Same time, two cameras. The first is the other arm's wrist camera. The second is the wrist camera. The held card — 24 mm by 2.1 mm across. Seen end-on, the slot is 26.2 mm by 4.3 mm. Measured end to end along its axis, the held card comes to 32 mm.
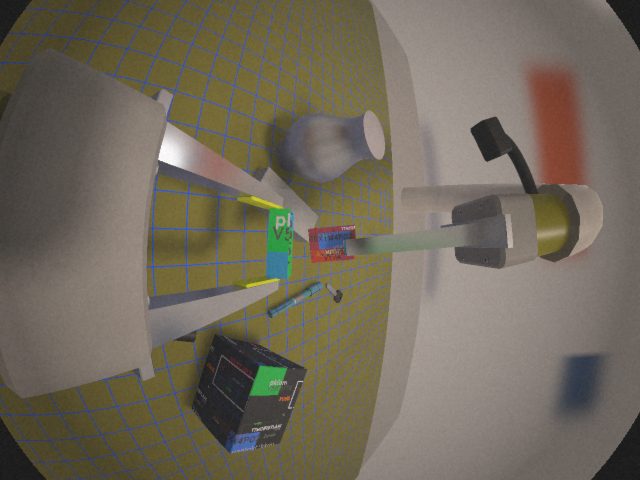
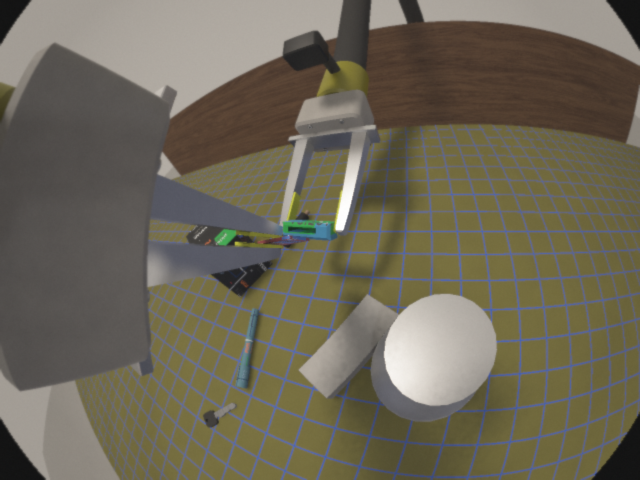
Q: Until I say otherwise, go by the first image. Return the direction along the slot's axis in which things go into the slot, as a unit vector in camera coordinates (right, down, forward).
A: [-0.98, -0.06, -0.17]
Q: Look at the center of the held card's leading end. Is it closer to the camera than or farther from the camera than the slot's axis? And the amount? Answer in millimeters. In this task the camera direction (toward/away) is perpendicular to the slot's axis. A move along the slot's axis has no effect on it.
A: 7 mm farther
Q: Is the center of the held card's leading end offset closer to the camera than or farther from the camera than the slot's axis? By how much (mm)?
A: 7 mm farther
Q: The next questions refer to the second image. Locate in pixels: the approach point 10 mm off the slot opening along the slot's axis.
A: [294, 231]
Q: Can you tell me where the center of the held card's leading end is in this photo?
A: [294, 242]
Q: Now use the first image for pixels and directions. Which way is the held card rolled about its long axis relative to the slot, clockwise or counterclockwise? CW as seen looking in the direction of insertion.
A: counterclockwise
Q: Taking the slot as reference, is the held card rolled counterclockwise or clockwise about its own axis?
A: counterclockwise
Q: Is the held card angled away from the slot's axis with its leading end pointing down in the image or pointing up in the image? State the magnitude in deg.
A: 8° down
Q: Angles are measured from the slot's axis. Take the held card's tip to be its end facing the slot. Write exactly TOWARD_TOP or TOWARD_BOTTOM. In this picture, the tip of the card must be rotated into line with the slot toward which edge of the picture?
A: TOWARD_TOP
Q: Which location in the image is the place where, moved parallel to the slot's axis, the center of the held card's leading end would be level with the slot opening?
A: [291, 245]
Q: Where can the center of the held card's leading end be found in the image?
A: [309, 246]
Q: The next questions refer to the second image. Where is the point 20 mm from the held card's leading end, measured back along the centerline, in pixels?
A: [282, 240]
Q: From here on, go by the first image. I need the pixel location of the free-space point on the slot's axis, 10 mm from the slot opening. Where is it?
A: [307, 248]
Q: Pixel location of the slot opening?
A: [291, 247]
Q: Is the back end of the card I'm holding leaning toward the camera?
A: Yes.
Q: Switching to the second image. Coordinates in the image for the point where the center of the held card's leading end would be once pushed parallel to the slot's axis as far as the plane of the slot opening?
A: [303, 238]
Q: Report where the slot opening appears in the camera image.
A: [301, 229]
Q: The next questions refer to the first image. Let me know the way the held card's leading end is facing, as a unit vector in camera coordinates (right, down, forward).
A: [-0.99, 0.09, 0.06]
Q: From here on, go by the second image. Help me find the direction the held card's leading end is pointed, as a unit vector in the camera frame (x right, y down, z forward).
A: [0.33, 0.08, 0.94]
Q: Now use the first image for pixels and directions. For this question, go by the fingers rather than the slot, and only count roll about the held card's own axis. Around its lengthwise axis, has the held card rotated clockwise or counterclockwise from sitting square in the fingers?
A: counterclockwise
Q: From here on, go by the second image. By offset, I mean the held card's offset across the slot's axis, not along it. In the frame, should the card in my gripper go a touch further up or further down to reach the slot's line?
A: up
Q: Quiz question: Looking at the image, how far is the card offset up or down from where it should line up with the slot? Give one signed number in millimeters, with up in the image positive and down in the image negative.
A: -7 mm
